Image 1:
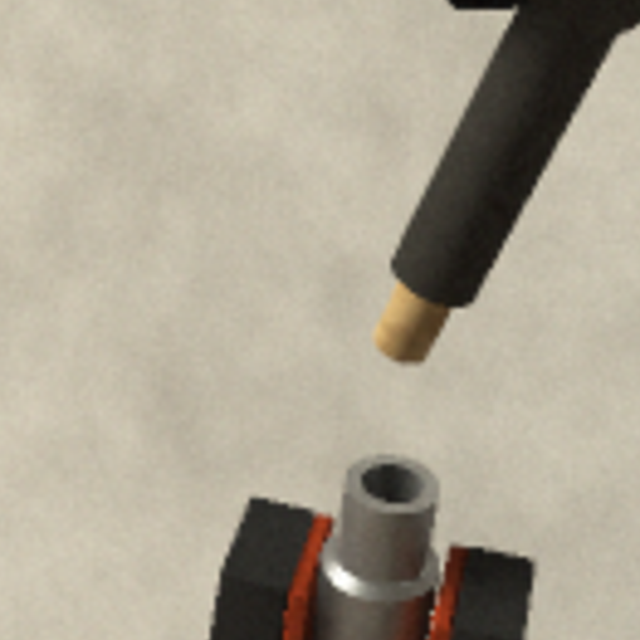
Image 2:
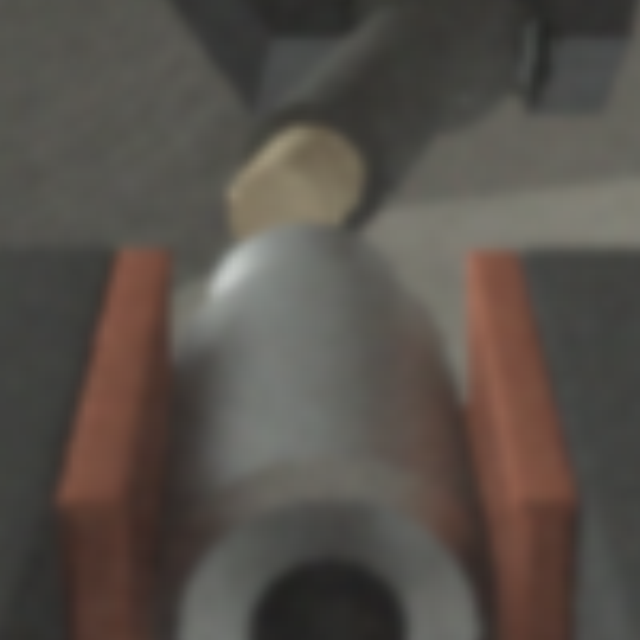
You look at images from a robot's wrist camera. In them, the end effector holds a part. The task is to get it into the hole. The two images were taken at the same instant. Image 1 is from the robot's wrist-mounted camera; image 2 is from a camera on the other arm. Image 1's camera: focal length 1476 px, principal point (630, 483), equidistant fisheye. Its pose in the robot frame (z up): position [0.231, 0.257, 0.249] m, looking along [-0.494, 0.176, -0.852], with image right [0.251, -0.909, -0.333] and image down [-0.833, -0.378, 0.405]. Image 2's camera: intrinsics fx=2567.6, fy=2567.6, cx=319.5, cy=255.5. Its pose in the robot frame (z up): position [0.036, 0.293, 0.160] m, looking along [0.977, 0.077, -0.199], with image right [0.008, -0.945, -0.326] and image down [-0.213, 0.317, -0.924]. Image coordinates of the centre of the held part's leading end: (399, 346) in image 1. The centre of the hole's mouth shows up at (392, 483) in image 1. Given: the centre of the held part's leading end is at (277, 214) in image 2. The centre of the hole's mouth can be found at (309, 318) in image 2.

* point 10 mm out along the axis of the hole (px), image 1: (405, 400)
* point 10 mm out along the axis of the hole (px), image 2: (305, 254)
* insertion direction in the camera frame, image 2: [0.02, 0.30, -0.95]
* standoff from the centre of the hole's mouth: 16.0 mm
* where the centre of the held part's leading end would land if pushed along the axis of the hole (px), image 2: (280, 311)
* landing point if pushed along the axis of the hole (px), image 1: (378, 482)
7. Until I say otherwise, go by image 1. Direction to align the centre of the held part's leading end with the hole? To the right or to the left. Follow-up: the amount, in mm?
right, 1.4 mm
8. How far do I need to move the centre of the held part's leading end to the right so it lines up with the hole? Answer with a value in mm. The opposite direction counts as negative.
1.4
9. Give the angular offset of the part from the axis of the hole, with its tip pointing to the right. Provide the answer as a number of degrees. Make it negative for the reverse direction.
-15
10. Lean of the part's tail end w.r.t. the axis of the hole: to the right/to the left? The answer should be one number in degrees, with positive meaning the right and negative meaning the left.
15
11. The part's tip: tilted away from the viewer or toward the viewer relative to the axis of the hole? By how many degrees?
away, 1°
